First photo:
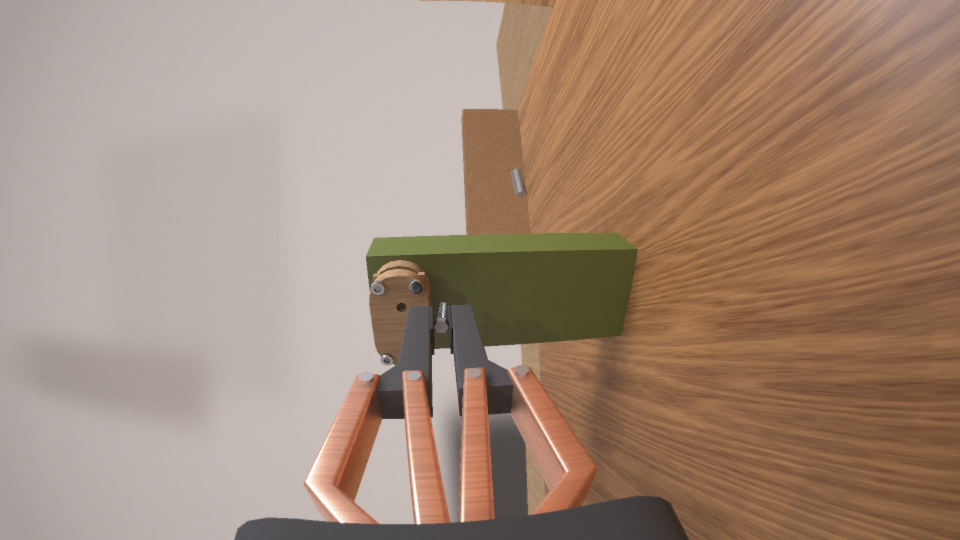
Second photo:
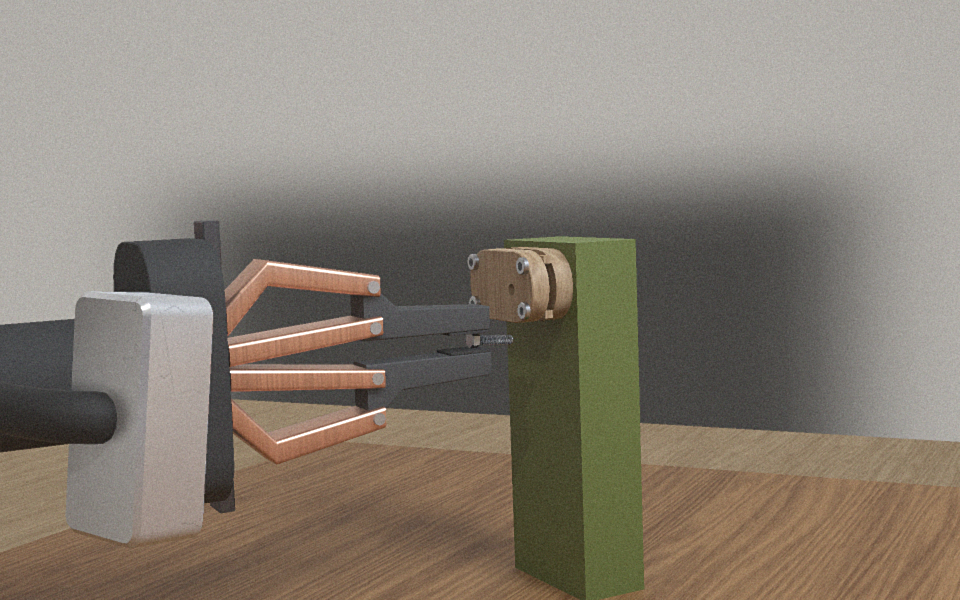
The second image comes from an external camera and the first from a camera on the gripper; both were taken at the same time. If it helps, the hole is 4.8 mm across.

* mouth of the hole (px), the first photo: (401, 307)
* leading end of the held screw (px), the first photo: (443, 305)
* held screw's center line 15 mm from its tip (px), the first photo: (441, 322)
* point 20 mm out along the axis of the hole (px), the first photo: (398, 330)
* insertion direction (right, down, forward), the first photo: [-0.11, -0.40, 0.91]
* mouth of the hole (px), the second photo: (511, 289)
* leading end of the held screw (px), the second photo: (510, 339)
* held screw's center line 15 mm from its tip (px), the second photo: (477, 339)
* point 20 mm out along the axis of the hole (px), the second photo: (466, 293)
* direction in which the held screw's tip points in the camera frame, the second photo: [0.88, 0.01, 0.48]
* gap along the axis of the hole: 1.7 mm
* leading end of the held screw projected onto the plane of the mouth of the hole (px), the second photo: (514, 339)
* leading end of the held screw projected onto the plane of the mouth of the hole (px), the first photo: (443, 303)
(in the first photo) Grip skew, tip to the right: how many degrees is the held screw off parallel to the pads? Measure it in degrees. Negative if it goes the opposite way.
+5
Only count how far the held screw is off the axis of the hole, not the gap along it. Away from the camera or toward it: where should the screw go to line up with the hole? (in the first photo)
Away from it
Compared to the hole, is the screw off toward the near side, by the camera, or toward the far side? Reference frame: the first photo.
Toward the near side, 3.0 mm.
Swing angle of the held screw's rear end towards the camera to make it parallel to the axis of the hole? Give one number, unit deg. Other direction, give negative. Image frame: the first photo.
+1
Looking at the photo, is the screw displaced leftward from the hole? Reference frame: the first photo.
No
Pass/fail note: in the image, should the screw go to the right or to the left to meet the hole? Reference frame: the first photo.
To the left
